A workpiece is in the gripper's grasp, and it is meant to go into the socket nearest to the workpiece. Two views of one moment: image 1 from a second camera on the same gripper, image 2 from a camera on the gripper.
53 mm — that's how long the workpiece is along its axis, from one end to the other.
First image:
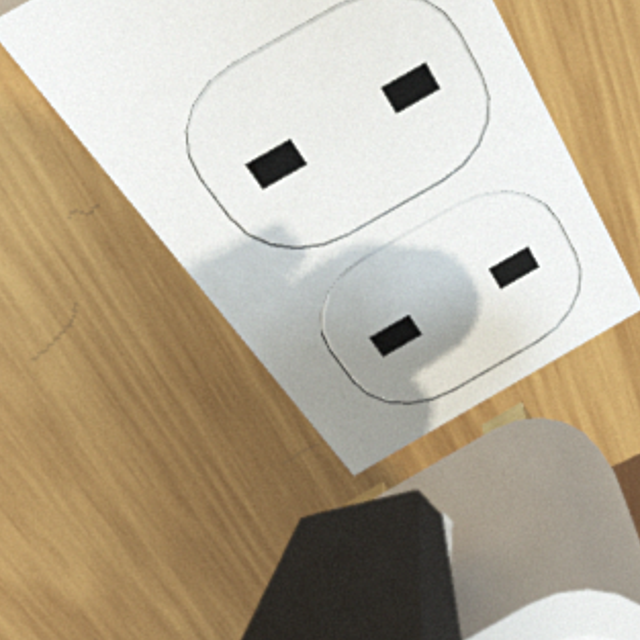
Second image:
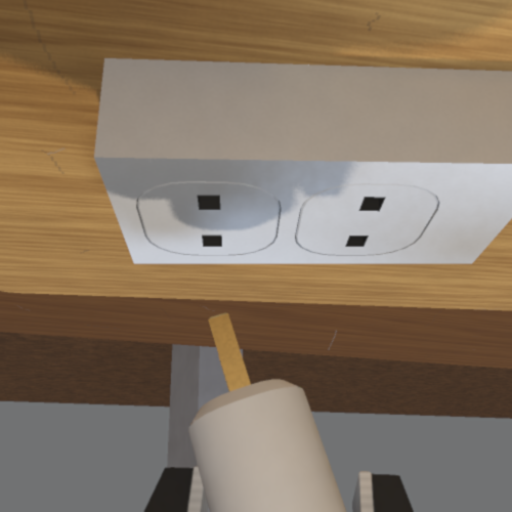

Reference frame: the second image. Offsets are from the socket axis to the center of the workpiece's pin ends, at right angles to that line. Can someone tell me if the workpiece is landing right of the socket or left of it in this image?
It's landing right of it.

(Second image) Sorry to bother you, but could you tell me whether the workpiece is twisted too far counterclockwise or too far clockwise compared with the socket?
Counterclockwise

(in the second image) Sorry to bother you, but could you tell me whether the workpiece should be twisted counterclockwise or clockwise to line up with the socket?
Clockwise

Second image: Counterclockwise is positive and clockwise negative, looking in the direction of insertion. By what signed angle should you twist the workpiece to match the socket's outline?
-3°

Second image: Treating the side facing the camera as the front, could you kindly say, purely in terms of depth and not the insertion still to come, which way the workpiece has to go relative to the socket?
Toward the back

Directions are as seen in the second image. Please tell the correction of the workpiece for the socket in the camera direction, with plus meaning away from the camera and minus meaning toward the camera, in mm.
+11 mm

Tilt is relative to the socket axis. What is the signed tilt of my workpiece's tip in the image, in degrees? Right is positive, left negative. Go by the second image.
-17°

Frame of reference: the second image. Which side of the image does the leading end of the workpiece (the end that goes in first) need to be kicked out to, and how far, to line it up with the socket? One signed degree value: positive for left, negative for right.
-17°

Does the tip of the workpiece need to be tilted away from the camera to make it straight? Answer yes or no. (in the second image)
no

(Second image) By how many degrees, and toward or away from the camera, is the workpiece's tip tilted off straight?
6 degrees, away from the camera.
